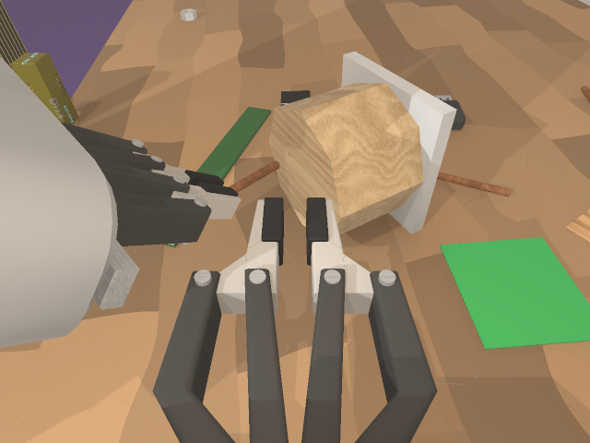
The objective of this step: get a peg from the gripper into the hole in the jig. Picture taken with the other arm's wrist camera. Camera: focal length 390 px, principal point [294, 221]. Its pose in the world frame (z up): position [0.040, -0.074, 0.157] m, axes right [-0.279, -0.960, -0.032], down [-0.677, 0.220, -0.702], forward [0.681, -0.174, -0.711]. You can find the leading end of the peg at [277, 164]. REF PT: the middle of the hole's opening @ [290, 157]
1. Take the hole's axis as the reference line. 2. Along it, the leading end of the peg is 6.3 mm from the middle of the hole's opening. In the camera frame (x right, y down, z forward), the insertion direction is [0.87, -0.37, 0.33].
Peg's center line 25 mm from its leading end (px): [238, 186]
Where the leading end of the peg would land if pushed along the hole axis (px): [288, 160]
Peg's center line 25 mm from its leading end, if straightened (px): [232, 180]
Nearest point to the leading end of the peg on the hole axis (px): [279, 161]
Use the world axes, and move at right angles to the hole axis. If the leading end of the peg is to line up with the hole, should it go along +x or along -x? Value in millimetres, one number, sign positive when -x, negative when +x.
1.9
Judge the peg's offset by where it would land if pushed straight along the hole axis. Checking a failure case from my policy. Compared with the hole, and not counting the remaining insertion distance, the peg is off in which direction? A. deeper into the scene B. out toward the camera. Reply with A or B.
A
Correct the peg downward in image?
No
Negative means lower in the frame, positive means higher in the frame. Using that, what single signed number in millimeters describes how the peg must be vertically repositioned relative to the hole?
+1.0 mm
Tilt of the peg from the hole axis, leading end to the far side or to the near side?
Far side
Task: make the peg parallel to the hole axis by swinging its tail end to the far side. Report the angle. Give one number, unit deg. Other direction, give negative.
10
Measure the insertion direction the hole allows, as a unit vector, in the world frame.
[0.23, -0.97, 0.00]
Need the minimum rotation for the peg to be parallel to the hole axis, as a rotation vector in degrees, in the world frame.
[0, 0, -13]
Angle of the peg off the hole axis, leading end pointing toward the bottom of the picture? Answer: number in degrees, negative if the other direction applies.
-8
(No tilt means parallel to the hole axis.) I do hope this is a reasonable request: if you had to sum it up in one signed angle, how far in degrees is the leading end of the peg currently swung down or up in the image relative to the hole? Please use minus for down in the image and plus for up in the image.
+8°
